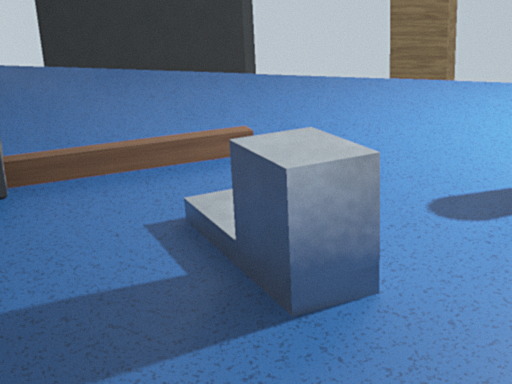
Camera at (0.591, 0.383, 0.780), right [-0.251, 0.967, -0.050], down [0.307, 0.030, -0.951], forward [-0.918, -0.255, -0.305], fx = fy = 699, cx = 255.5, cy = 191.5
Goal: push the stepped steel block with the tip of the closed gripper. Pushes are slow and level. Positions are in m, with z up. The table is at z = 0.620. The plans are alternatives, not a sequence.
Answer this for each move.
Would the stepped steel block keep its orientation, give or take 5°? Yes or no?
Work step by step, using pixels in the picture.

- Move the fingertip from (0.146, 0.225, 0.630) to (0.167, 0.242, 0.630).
Center of mass: (287, 216)
Path: (208, 194) to (222, 204)
Looking along the push, its line passes 0.001 m right of the center of mass.
That leaves almost no lever to turn it.
Answer: Yes

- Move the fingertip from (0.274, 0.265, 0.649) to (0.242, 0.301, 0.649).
Center of mass: (287, 216)
Path: (202, 238) to (283, 220)
Looking along the push, its line passes 0.001 m left of the center of mass.
That leaves almost no lever to turn it.
Answer: Yes

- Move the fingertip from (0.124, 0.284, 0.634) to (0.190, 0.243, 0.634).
Center of mass: (287, 216)
Path: (295, 181) to (213, 209)
Looking along the push, its line passes 0.078 m right of the center of mass.
Pushing on the right turns it counterclockwise.
Answer: No

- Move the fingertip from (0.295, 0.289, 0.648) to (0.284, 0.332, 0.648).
Center of mass: (287, 216)
Path: (235, 257) to (326, 253)
Looking along the push, its line passes 0.049 m right of the center of mass.
Pushing on the right turns it counterclockwise.
Answer: No

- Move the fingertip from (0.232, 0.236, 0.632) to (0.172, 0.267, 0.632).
Center of mass: (287, 216)
Path: (180, 236) to (256, 205)
Looking along the push, its line passes 0.064 m left of the center of mass.
Pushing on the left turns it clockwise.
Answer: No

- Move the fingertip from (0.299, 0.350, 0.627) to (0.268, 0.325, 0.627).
Center of mass: (287, 216)
Path: (361, 311) to (319, 279)
The line of the push goes through the center of mass.
That leaves almost no lever to turn it.
Answer: Yes
